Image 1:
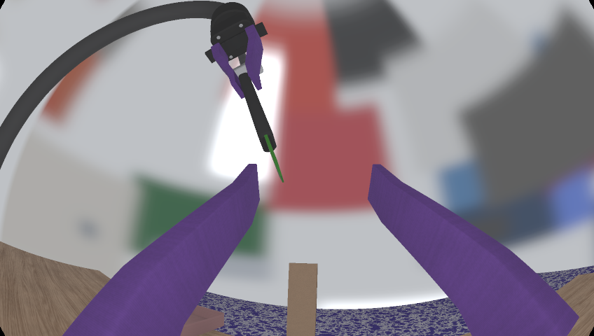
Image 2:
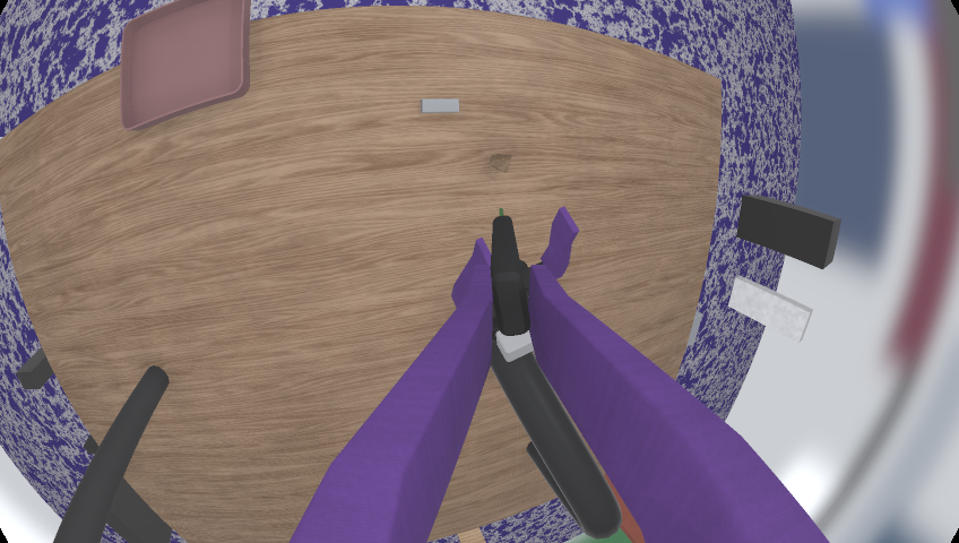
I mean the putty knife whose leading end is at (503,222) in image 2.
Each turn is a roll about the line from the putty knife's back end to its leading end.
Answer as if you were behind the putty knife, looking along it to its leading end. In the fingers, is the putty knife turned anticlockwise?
Yes

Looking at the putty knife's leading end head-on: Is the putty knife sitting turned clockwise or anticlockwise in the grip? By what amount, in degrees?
12° clockwise

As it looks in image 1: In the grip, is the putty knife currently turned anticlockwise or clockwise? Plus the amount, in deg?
12° clockwise

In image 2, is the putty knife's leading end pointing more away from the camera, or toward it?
Away
